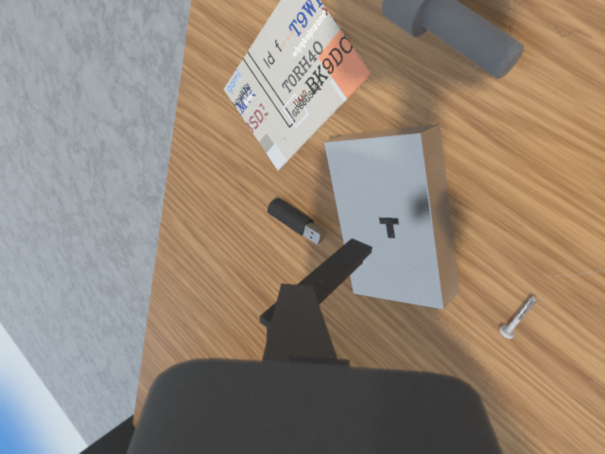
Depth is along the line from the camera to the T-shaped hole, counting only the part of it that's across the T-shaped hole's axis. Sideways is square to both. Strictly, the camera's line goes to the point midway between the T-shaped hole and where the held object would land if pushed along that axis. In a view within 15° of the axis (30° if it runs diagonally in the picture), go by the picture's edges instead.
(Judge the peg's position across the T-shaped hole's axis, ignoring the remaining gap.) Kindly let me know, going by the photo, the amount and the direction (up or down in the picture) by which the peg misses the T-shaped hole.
Down, 1.2 mm
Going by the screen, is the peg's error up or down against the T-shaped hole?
The error is down on the screen.
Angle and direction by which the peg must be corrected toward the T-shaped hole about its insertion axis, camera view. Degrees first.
22° counterclockwise
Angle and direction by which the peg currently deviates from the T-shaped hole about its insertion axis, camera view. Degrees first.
22° clockwise
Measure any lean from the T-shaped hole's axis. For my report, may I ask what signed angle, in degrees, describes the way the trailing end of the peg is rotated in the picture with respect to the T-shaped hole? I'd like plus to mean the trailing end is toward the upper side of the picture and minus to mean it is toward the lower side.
-4°
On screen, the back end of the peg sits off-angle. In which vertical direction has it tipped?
Down
